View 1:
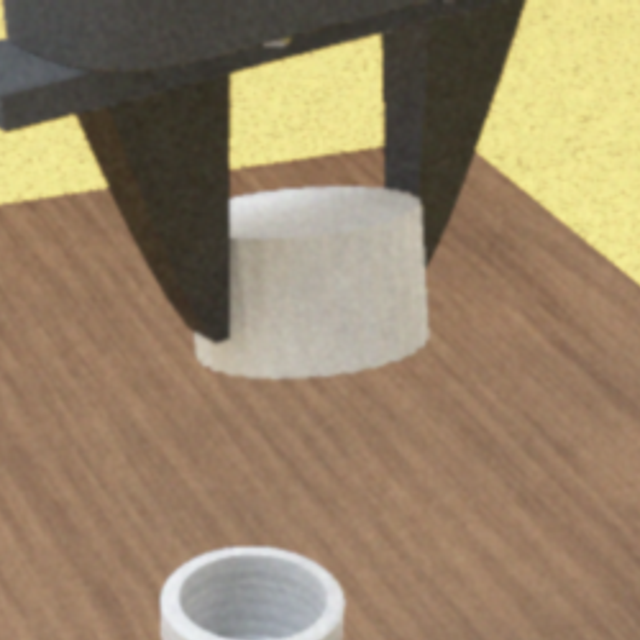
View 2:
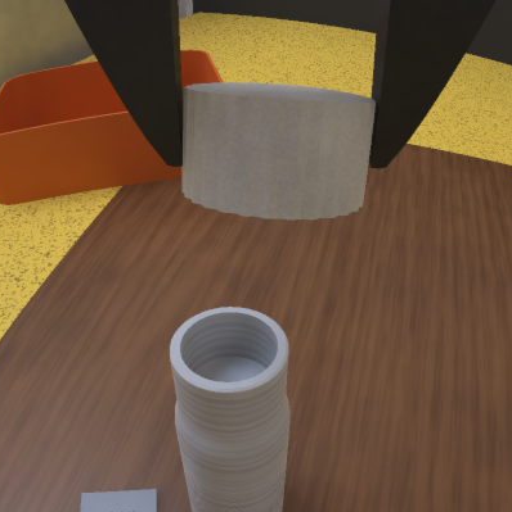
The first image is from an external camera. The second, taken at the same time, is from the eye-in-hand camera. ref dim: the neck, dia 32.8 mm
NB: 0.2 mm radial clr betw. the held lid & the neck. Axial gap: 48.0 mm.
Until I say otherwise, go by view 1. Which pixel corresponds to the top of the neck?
[253, 597]
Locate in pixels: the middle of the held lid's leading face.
[312, 344]
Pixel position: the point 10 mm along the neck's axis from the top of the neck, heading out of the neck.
[254, 551]
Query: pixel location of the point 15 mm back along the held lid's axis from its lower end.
[304, 256]
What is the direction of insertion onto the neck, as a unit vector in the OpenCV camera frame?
[-0.04, 0.80, 0.59]
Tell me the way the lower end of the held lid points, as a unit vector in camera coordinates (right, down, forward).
[0.08, 0.92, 0.39]
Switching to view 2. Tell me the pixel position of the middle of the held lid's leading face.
[273, 192]
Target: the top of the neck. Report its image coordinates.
[228, 345]
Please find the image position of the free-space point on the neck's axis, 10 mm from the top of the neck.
[227, 318]
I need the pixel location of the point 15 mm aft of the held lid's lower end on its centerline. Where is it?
[277, 124]
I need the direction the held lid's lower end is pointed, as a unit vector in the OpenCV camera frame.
[-0.06, 0.82, 0.57]
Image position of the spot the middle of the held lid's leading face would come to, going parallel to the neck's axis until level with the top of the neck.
[269, 346]
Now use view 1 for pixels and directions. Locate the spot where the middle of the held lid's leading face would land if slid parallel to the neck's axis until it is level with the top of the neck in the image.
[302, 577]
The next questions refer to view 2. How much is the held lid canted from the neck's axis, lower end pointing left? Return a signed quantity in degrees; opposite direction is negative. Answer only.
3
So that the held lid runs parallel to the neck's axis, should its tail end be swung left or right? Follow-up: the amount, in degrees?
3° left
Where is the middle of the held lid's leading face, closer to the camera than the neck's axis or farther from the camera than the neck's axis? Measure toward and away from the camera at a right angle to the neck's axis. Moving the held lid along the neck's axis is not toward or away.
closer
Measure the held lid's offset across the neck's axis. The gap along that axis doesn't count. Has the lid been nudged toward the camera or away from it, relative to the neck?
Toward it
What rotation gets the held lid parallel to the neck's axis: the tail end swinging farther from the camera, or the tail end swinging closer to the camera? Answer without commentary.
closer
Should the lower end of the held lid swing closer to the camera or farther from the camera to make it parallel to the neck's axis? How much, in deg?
15° farther
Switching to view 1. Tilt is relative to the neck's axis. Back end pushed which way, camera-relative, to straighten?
Toward the camera.
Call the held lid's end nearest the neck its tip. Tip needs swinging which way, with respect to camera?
Away from the camera.
